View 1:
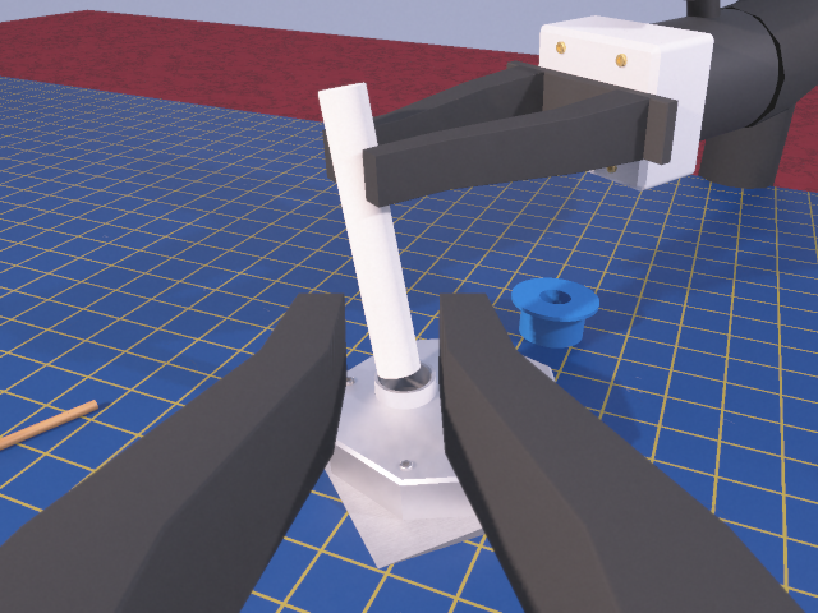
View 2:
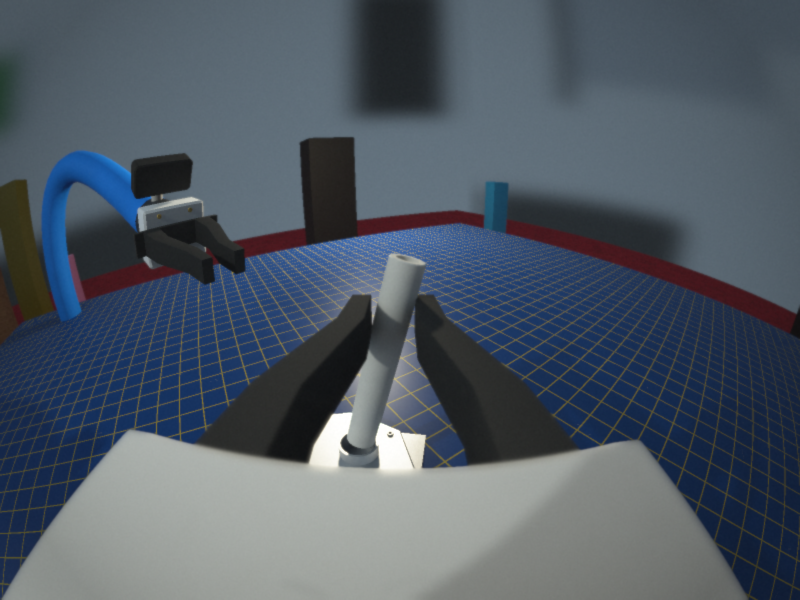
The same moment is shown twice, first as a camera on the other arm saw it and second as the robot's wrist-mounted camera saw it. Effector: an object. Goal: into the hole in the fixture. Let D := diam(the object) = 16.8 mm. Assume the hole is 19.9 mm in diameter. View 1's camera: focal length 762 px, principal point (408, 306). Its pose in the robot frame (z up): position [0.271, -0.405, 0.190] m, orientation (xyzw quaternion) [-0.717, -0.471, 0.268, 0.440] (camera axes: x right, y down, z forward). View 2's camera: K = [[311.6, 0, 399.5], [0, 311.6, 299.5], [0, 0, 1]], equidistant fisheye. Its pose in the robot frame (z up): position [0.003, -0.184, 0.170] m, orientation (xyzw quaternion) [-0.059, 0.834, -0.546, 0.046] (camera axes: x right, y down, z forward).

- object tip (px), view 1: (399, 369)
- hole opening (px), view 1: (404, 374)
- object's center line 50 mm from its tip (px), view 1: (373, 245)
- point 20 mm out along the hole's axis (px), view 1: (402, 331)
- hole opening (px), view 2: (358, 442)
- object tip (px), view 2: (361, 438)
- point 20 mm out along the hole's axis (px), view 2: (355, 416)
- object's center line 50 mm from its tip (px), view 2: (379, 368)
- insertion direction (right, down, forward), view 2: [0.00, 0.95, 0.32]
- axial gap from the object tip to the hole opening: 2.2 mm
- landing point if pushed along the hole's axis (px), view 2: (361, 440)
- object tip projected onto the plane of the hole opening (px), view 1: (399, 374)
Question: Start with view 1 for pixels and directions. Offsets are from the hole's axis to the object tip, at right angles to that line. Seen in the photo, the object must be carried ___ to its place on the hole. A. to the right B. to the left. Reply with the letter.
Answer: A
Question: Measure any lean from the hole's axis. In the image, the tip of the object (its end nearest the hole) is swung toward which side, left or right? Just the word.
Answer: right
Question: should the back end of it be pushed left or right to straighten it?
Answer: right
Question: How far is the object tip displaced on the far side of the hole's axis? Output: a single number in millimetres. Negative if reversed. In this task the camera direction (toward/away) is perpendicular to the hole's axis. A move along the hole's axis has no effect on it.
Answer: +0.7
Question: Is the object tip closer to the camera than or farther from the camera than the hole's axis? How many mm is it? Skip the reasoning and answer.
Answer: farther, 0.7 mm
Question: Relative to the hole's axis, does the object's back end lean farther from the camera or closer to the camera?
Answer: farther
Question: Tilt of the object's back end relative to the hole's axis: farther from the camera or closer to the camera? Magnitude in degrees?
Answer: farther, 12°
